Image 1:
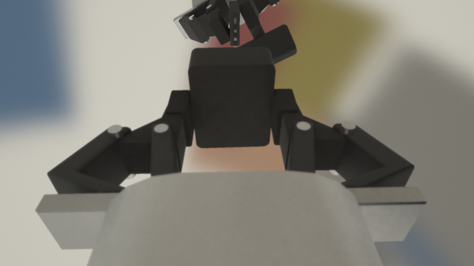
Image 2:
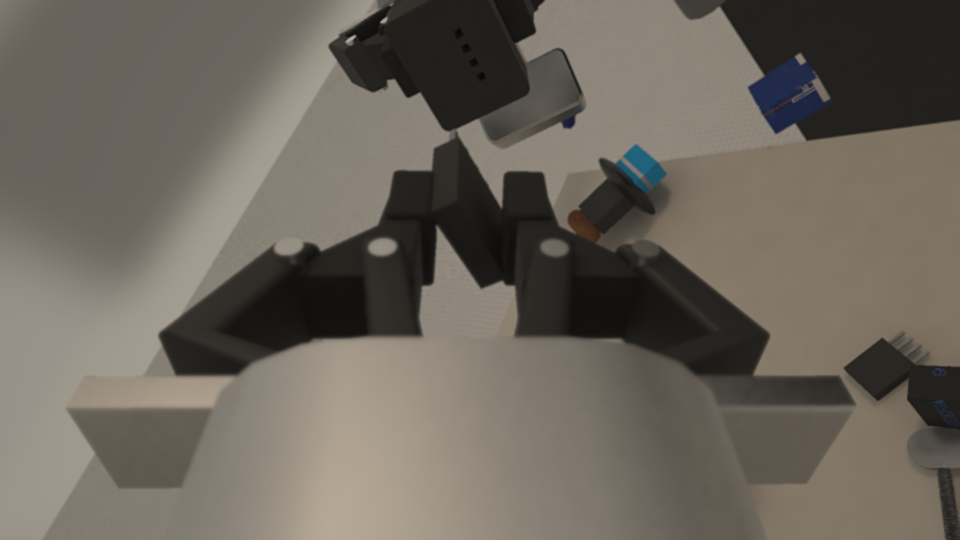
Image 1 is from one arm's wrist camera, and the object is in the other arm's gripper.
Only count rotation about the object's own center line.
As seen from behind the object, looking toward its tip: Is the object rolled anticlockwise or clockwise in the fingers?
anticlockwise
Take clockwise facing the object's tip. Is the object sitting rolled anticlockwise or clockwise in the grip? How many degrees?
clockwise, 28°
